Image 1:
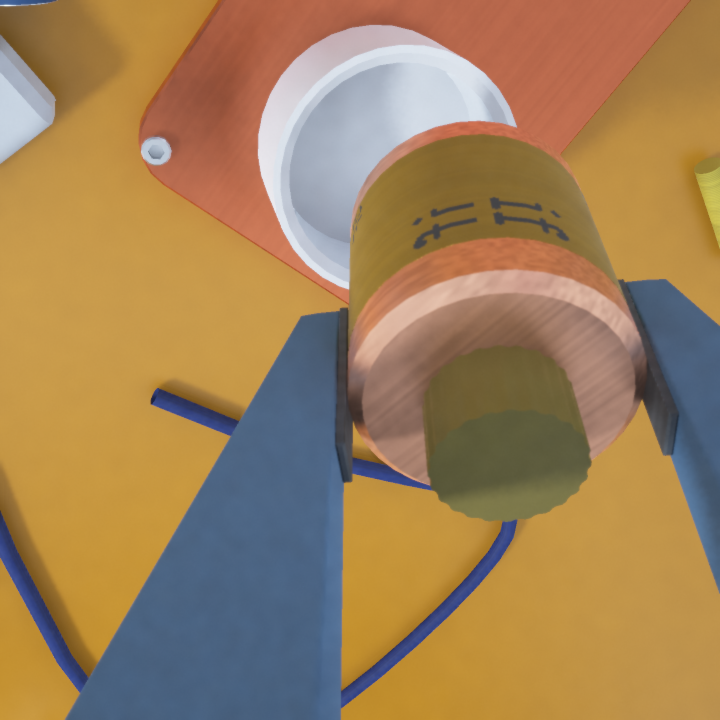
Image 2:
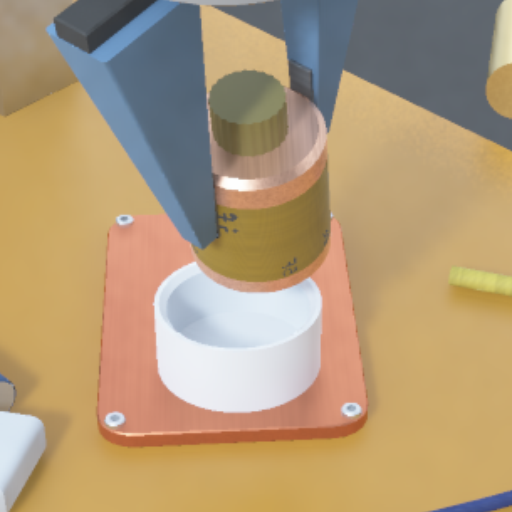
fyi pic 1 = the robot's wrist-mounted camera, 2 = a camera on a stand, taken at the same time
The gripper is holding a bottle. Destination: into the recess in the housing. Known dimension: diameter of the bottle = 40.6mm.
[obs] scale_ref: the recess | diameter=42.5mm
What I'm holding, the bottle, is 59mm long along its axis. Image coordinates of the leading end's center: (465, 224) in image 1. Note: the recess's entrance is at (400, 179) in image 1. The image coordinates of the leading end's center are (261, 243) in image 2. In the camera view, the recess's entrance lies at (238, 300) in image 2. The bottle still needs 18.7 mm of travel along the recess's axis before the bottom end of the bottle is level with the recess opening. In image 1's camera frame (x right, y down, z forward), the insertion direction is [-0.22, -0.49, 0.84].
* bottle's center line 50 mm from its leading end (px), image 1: (500, 419)
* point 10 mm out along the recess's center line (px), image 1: (414, 196)
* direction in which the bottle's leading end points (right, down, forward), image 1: [0.00, -0.64, 0.77]
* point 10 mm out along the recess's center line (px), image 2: (237, 273)
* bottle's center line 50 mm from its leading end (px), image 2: (249, 120)
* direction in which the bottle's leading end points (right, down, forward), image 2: [-0.03, 0.61, 0.79]
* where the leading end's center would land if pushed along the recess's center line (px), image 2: (262, 295)
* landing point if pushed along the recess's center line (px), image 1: (434, 190)

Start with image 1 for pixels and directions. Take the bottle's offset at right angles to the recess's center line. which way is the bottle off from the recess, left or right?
right

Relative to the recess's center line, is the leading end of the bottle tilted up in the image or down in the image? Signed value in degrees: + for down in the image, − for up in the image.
-10

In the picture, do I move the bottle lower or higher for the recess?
Move it higher in the picture.

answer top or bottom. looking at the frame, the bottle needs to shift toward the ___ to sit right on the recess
top

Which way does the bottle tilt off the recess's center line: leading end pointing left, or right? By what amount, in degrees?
right, 13 degrees

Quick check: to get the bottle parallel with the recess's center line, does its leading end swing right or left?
left
